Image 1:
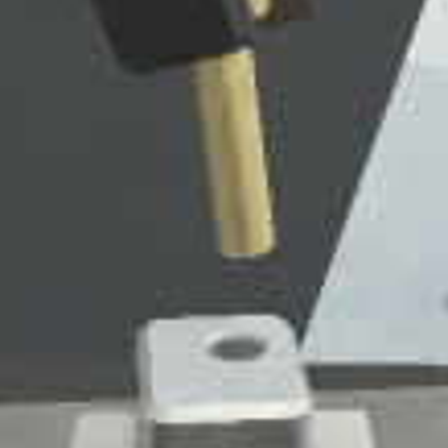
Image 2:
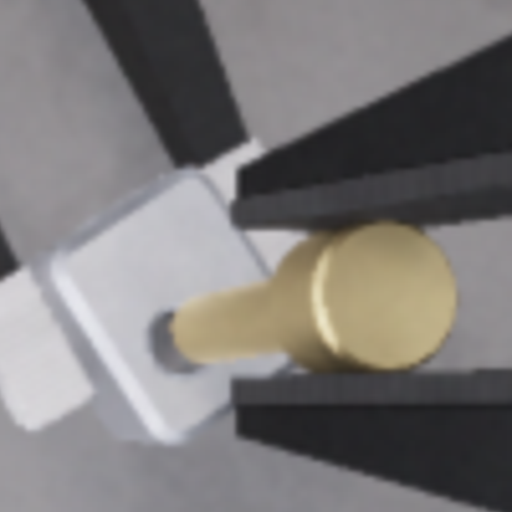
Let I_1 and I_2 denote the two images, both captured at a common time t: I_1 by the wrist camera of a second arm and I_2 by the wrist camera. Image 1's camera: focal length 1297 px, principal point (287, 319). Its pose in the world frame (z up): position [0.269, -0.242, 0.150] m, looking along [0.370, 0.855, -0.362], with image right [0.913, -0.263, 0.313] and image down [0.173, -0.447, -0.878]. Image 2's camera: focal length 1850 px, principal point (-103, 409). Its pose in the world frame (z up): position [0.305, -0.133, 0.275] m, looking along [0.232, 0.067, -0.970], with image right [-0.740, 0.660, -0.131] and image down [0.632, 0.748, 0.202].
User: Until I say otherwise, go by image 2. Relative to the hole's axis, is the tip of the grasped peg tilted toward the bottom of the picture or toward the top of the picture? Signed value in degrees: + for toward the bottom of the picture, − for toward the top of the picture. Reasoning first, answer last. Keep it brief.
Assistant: Tip at (203, 329)
30 mm back along its center line: (352, 302)
If it were straight, that would be at (305, 312)
The difference has a component of 11.4 px toward the top of the picture
At about 12.8 px/mm, that's 11.4 / 12.8 = 0.9 mm
Its back end leans asin(0.9 / 30) = 2° that way, so its tip points toward the bottom of the picture
Answer: +2
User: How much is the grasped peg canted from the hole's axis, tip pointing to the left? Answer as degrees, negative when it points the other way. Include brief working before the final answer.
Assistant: Tip at (203, 329)
30 mm back along its center line: (352, 302)
If it were straight, that would be at (305, 312)
The difference has a component of 48.5 px to the right
At about 12.43 px/mm, that's 48.5 / 12.43 = 3.9 mm
Its back end leans asin(3.9 / 30) = 7° that way, so its tip points to the left
Answer: +7
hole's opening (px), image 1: (236, 345)
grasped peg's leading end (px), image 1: (247, 247)
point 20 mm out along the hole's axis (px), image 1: (236, 190)
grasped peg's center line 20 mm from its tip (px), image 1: (224, 78)
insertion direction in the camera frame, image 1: [-0.02, 0.89, 0.46]
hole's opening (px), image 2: (184, 341)
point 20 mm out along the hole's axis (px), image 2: (240, 333)
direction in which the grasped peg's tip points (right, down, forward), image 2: [-0.23, 0.03, 0.97]
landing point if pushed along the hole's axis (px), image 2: (168, 335)
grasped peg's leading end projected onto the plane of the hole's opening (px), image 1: (246, 350)
